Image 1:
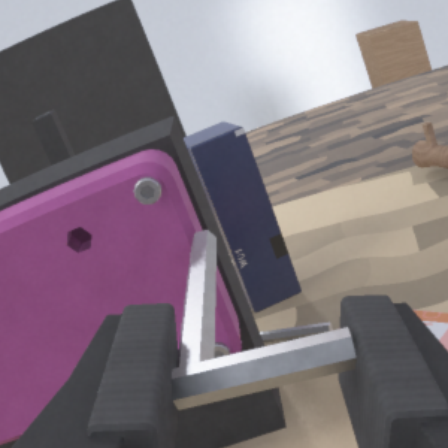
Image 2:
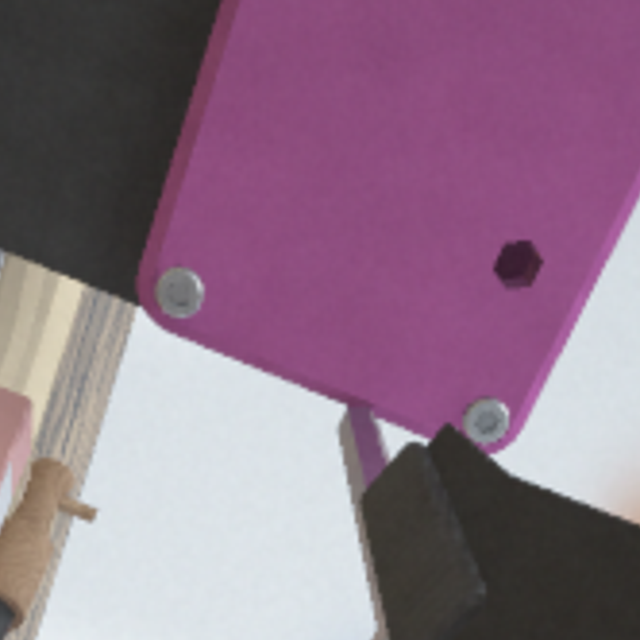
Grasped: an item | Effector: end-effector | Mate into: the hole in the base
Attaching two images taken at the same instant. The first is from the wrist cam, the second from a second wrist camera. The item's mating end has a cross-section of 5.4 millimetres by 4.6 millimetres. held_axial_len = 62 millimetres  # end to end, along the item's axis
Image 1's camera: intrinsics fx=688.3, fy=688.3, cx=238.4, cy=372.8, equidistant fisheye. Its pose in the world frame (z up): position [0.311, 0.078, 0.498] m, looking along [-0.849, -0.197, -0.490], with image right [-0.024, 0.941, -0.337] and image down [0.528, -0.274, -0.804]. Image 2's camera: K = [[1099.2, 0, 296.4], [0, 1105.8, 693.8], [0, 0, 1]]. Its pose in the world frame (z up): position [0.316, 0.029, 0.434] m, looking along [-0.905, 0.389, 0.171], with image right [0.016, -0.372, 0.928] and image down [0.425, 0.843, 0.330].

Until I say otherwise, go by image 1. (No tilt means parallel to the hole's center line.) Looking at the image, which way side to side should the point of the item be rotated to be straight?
Left
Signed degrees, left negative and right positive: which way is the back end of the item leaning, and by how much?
-2°
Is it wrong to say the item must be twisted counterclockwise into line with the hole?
No
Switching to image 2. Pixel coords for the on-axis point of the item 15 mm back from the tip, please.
(367, 462)
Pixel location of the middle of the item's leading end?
(358, 425)
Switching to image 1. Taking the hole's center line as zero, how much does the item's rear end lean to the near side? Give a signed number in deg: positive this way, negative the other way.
1
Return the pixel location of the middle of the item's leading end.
(204, 241)
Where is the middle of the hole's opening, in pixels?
(79, 240)
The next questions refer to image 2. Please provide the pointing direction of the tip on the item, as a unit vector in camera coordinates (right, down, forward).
[-0.02, -0.48, 0.87]
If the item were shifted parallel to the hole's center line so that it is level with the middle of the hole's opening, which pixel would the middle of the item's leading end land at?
(358, 424)
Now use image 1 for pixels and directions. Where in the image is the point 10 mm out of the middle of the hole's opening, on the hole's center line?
(71, 256)
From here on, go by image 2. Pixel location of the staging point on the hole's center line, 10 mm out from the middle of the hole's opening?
(533, 279)
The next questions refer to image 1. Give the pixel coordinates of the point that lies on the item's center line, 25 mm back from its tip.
(200, 285)
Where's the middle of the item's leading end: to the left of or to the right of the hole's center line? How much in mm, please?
25 mm right
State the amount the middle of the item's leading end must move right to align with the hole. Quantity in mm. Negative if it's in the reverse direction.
-25
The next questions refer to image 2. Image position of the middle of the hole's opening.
(518, 264)
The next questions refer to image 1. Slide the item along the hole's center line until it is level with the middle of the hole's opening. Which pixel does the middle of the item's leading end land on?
(204, 240)
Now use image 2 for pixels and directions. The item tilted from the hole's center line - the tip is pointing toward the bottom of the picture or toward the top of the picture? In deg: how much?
0°
